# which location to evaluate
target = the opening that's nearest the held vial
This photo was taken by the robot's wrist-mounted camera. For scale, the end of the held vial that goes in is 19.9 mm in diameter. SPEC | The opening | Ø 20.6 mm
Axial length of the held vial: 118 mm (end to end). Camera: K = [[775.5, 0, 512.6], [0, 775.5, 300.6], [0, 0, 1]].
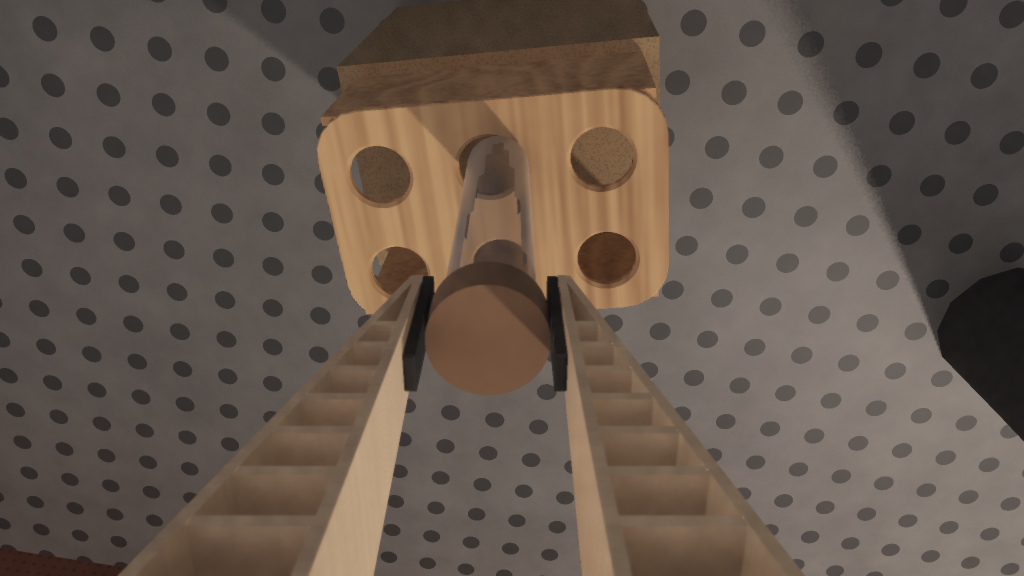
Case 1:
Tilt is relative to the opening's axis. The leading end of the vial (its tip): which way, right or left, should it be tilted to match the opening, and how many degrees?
Right, 2°
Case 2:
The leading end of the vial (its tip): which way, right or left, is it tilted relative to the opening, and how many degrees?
Left, 2°
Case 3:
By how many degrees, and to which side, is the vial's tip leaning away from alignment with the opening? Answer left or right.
2 degrees, left
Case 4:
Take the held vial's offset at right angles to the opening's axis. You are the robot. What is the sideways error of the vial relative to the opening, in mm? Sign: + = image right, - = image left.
+2.8 mm
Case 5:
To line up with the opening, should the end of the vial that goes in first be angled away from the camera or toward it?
toward
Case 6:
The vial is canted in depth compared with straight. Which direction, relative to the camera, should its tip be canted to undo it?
Toward the camera
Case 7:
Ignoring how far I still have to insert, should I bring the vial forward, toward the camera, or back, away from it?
I should bring it back.
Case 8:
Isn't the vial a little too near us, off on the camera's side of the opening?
Yes
